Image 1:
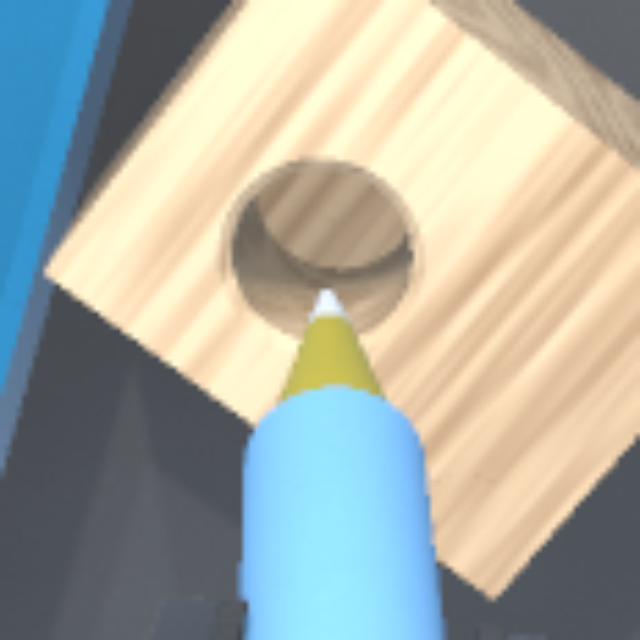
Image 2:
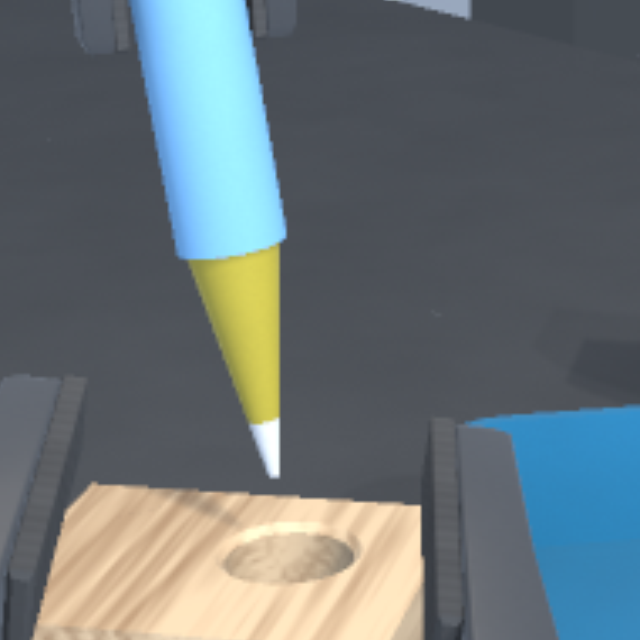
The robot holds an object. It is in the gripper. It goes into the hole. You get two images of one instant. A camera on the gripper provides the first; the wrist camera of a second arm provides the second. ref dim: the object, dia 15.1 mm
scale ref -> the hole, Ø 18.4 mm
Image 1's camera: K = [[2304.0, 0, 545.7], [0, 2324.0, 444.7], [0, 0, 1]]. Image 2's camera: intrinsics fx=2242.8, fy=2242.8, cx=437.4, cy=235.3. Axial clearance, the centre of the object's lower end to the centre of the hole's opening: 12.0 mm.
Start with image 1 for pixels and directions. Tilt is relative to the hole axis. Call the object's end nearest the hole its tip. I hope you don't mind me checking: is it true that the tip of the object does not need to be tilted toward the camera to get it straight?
Yes

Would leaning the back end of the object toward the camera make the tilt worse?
No

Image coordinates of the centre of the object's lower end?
(327, 296)

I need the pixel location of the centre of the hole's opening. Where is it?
(321, 259)

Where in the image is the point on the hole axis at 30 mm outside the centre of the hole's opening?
(298, 360)

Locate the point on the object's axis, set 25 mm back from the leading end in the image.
(333, 420)

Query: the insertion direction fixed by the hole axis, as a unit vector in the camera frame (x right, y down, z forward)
[-0.02, -0.37, 0.93]

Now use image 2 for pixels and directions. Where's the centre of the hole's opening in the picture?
(288, 551)

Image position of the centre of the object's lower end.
(274, 475)

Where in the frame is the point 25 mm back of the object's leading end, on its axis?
(243, 303)

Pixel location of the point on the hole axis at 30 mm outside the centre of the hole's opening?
(277, 351)

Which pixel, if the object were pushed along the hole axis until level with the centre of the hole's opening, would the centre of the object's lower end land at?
(279, 554)

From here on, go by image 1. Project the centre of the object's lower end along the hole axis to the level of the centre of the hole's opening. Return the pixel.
(335, 259)

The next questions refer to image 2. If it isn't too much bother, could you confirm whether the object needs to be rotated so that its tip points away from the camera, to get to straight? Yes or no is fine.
Yes
